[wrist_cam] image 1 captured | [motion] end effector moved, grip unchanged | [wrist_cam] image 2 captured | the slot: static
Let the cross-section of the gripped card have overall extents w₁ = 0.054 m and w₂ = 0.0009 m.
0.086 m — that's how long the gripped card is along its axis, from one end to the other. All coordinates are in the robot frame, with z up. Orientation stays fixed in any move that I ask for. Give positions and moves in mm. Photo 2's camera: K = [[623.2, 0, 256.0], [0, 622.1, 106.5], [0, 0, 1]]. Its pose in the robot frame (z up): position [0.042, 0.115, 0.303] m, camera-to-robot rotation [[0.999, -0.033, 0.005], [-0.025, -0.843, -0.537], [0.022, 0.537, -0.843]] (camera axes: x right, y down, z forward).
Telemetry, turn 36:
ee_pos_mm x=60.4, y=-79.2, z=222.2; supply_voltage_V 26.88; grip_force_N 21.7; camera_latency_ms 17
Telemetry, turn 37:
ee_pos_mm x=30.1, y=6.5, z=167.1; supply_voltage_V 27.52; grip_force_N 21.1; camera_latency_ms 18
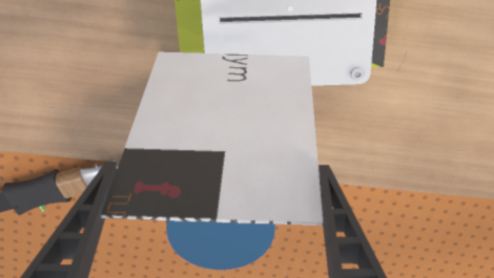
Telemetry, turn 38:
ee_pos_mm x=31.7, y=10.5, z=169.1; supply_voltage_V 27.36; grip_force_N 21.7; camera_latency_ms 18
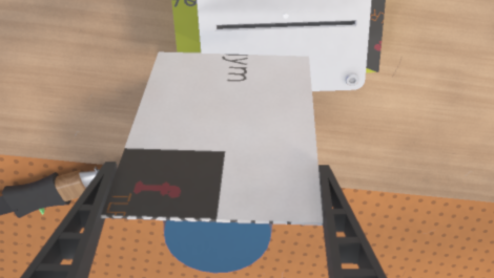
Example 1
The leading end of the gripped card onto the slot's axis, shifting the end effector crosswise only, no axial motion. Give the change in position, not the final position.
x=20.3, y=-1.1, z=0.0

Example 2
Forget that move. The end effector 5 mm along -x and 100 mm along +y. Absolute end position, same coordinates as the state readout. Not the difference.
x=26.7, y=110.5, z=169.1
